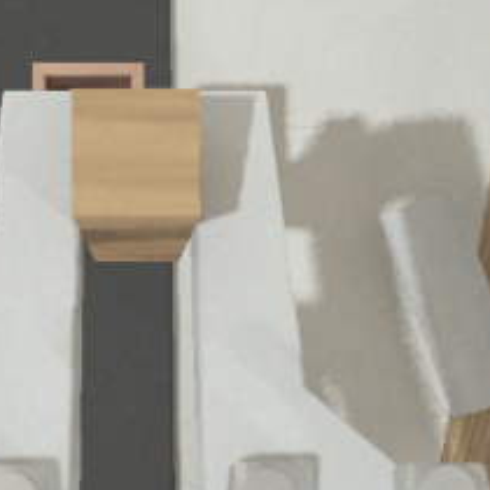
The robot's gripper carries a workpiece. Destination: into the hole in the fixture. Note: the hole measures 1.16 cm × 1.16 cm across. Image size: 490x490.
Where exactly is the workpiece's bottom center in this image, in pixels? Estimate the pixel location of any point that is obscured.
(137, 219)

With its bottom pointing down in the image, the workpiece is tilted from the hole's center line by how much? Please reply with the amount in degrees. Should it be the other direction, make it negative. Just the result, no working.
0

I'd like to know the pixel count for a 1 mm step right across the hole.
7.4

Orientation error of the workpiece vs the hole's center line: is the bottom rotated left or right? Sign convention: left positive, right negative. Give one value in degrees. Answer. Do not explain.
0

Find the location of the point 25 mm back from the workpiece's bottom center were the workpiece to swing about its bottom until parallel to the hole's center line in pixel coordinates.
(137, 199)

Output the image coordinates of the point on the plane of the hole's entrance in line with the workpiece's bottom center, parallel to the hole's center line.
(137, 222)

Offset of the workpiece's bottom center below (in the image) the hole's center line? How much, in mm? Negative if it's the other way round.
+14.3

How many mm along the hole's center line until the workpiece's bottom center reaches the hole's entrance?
Hard to tell from nearly end-on: probably 0 to 14 mm. A look from the side would settle it.

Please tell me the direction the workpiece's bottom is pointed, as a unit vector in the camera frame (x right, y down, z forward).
[-0.06, 0.03, 1.00]

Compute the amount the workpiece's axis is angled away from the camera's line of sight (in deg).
5

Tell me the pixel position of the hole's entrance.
(88, 117)

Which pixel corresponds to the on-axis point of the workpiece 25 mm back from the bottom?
(136, 199)

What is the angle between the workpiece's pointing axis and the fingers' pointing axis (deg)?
65

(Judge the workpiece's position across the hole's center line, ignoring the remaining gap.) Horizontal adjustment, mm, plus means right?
-6.7 mm

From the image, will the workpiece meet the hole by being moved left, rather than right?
Yes

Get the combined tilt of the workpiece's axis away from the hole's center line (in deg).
0
